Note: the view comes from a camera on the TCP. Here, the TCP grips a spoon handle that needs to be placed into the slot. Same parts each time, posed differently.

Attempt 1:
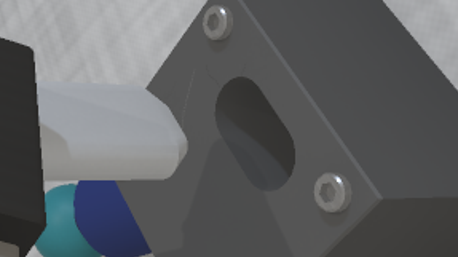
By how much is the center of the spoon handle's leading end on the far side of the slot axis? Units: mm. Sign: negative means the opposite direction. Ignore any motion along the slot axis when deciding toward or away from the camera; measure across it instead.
0.0
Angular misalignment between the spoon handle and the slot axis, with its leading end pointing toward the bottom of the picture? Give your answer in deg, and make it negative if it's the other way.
0
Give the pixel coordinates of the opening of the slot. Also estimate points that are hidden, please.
(253, 133)

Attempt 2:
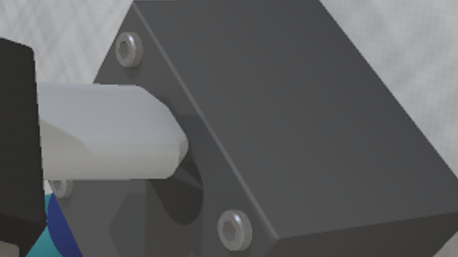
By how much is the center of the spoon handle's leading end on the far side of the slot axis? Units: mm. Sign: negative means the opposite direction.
-3.3
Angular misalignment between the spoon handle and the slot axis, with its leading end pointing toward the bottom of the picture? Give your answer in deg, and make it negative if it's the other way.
5
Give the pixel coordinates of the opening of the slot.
(167, 164)

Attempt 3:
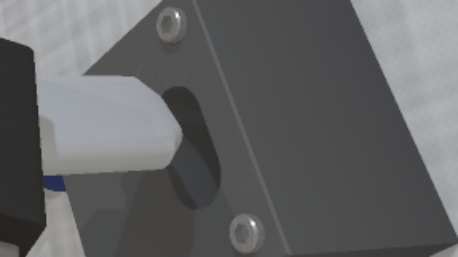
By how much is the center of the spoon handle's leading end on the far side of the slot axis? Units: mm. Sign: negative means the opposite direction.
-2.3
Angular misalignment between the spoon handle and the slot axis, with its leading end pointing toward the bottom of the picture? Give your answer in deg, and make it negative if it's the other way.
-2
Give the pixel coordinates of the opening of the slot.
(186, 147)
